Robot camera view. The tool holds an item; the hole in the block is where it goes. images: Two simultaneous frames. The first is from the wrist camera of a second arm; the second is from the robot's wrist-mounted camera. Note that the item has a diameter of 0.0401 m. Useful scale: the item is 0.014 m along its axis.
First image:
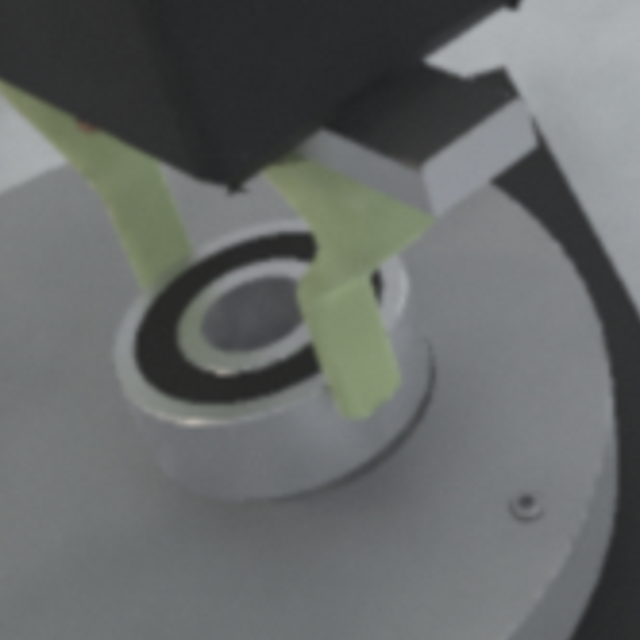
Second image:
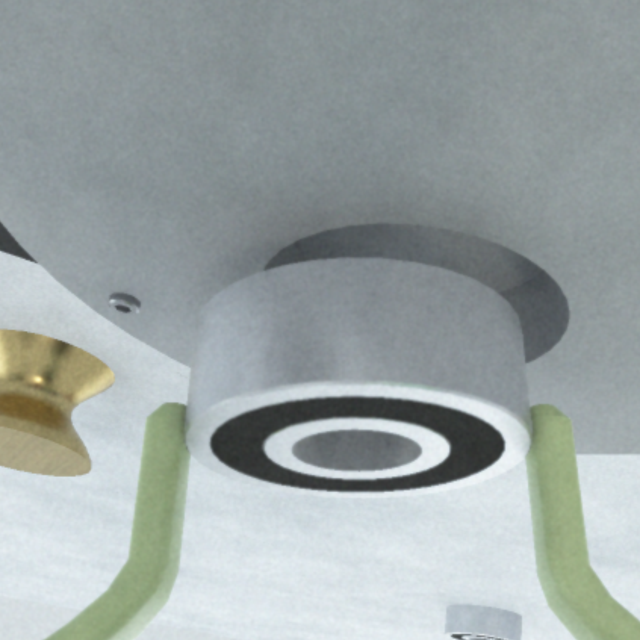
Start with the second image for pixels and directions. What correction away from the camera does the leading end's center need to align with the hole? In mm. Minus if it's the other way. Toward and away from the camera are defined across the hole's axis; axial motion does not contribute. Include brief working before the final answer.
The second image: leading end at (356, 343), hole at (409, 313)
The first image: leading end at (286, 390), hole at (293, 387)
Let g be the gap along the axis, d the offset away from the second image's camera, and s the offset to the right in the second image
s ≈ -6.2 mm
In the second image it looks 4.5 mm out along the axis: 0.88 g + 0.48 d + 0.02 s = 4.5
In the first image it looks -0.9 mm across the axis (right is positive): 0.9 d - 0.44 s = -0.9
Solving: g = 7.5 mm, d = -4.0 mm
=> 4.0

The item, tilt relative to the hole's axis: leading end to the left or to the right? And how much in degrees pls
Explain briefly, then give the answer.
Leading end at (356, 343)
10 mm back along its center line: (356, 419)
If it were straight, that would be at (345, 418)
The difference has a component of 11.1 px to the right
At about 8.41 px/mm, that's 11.1 / 8.41 = 1.3 mm
Its rear end leans asin(1.3 / 10) = 7° that way, so its leading end points to the left
=> left, 7°

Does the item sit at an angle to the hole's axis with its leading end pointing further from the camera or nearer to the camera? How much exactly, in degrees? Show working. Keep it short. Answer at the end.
If it were straight, the item would be seen about 64° from end-on
It's seen about 64° from end-on
Its rear end leans 64 - 64 = 0°
=> 0°
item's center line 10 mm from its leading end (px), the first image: (265, 336)
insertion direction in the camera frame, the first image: [0.08, 0.57, 0.82]
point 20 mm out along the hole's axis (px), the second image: (392, 456)
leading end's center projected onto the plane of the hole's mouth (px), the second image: (364, 292)
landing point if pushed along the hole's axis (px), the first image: (298, 426)

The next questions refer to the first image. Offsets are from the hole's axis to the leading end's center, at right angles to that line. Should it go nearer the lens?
No

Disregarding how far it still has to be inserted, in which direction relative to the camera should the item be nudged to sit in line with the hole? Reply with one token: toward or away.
away

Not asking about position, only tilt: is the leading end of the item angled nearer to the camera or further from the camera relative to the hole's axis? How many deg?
nearer, 7°

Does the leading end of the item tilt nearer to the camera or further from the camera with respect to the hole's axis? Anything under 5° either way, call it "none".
nearer
